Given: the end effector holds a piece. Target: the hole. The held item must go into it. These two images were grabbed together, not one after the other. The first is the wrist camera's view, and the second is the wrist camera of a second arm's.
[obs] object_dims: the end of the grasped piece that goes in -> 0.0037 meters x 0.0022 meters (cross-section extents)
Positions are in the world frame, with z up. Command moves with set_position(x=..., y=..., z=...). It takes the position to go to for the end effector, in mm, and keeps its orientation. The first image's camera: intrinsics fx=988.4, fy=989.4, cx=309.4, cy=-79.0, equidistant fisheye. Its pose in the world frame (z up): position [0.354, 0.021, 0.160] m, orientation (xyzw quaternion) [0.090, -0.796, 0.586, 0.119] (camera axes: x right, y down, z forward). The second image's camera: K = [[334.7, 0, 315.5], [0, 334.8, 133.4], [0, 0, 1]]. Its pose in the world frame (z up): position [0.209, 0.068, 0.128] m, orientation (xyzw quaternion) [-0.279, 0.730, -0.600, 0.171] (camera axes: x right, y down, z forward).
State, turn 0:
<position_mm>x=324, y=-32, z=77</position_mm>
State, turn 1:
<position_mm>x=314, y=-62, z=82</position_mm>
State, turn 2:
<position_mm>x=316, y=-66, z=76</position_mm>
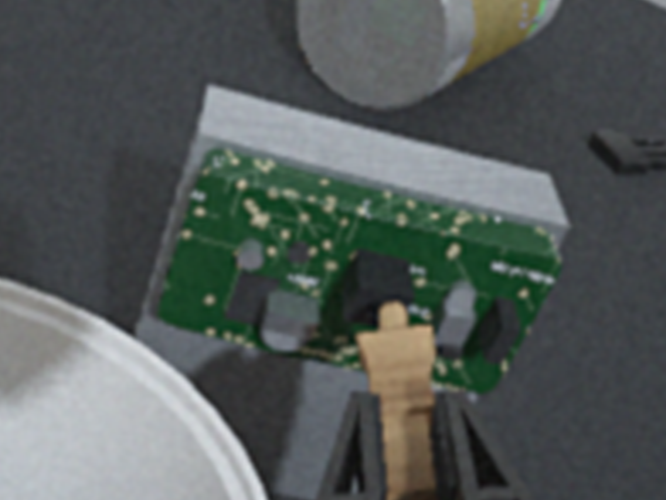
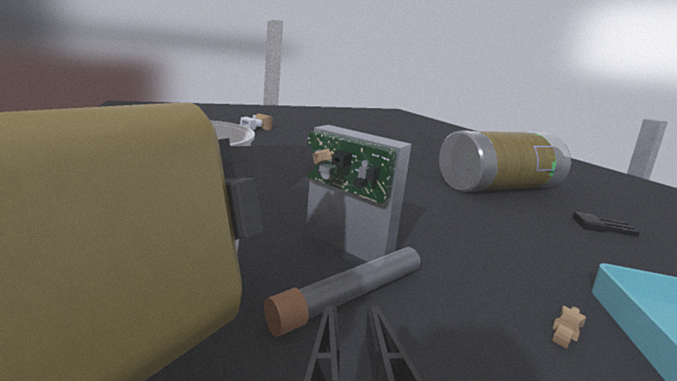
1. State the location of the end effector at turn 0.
x=324, y=-32, z=77

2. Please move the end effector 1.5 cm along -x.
set_position(x=301, y=-66, z=76)
